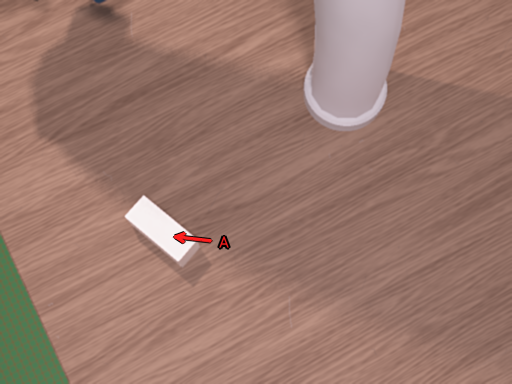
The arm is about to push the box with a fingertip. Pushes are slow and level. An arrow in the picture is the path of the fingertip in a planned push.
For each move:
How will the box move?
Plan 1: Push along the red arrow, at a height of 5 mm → It slides, and turns clockwise by about 10° (seen from above).
